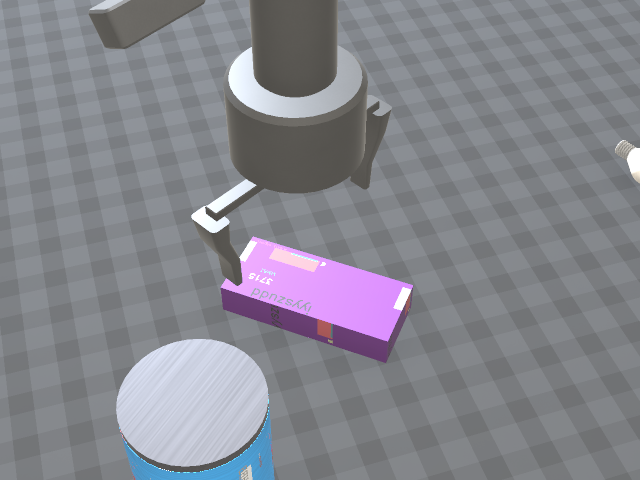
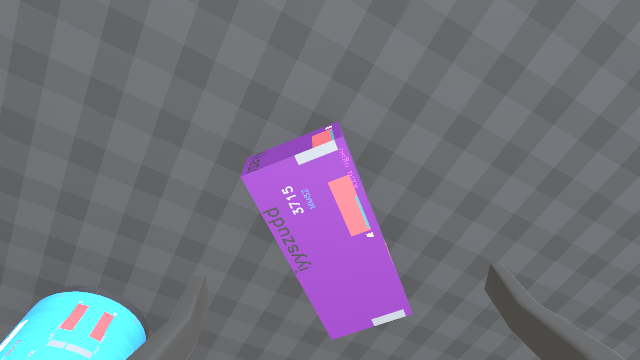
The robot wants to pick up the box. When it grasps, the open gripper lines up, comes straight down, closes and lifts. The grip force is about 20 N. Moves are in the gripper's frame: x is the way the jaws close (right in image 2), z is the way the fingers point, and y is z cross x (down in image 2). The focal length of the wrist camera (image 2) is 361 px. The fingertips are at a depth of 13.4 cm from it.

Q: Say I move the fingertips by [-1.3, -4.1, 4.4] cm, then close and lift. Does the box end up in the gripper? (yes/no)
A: no

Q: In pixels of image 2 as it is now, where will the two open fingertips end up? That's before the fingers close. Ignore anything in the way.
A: [186, 144] and [428, 137]

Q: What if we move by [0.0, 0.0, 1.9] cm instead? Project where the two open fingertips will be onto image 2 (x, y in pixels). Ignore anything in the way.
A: [218, 256] and [466, 246]

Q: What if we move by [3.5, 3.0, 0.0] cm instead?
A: [305, 342] and [555, 330]

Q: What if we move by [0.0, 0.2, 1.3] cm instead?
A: [216, 268] and [471, 258]

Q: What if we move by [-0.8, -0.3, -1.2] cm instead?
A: [173, 307] and [481, 294]

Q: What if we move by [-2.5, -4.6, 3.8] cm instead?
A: [151, 138] and [407, 131]
